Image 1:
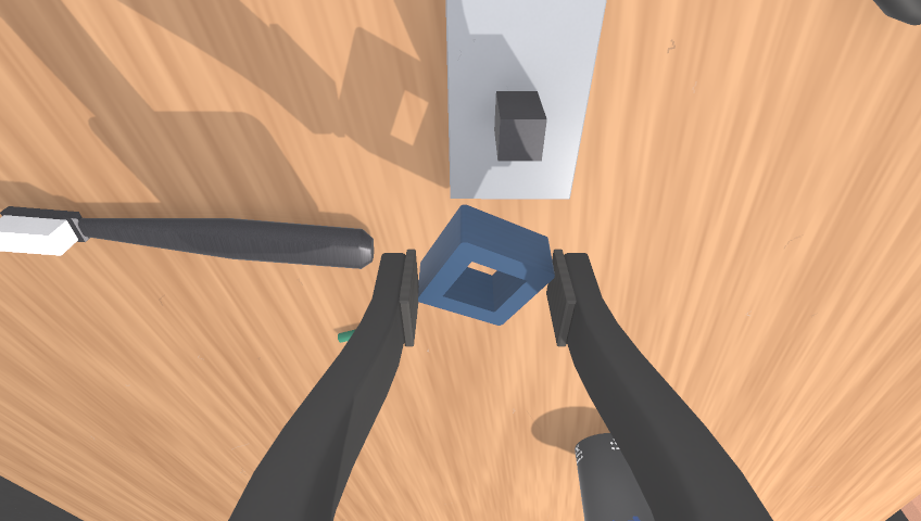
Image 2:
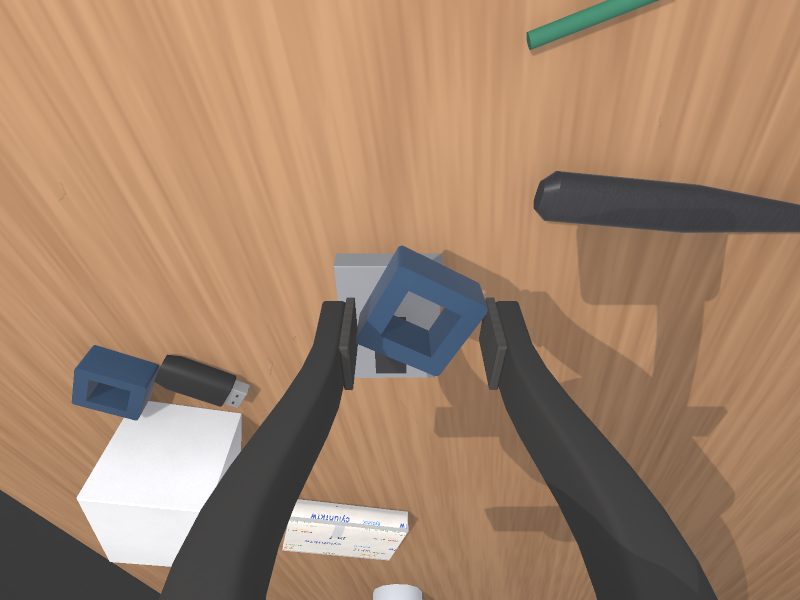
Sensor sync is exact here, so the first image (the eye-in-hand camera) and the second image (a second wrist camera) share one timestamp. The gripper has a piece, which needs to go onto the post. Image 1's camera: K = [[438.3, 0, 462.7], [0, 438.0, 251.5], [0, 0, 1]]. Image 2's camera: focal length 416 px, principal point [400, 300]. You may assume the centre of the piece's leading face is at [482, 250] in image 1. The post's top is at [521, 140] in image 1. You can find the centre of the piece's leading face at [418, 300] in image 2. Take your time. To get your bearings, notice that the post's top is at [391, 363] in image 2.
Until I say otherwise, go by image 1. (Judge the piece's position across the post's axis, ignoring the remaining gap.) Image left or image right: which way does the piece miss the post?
Image left
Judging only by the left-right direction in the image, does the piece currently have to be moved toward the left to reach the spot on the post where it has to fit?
No
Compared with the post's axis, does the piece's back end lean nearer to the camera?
No
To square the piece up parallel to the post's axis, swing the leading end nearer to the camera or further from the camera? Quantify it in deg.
8.2° further
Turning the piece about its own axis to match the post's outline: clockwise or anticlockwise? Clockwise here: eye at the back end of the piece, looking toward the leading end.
Anticlockwise
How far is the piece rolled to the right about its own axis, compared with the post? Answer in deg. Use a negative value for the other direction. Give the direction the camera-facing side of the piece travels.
28.1
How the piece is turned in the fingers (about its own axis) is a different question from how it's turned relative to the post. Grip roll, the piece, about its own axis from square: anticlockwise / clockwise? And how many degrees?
28.1° clockwise
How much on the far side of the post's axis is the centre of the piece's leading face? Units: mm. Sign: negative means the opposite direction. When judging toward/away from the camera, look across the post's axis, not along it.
32
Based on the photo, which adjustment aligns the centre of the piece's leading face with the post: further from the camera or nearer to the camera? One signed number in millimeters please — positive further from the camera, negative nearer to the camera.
-32
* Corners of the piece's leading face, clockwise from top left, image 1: [462, 202], [550, 237], [498, 290], [418, 263]
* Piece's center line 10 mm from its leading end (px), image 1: [483, 277]
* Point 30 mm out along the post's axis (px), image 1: [535, 207]
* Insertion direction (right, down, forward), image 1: [0.01, -0.64, 0.77]
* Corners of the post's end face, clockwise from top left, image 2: [374, 352], [406, 352], [406, 373], [376, 373]
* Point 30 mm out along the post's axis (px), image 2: [389, 434]
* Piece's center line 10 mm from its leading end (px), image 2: [419, 318]
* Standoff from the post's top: 4 mm
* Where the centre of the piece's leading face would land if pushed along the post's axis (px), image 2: [418, 292]
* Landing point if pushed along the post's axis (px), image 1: [481, 242]
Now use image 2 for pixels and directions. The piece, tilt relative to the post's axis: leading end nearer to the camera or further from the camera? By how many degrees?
8.2° further
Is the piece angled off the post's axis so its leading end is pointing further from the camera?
Yes
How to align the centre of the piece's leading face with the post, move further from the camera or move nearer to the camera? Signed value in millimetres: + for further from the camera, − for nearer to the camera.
33
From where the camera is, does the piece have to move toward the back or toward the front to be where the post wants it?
back
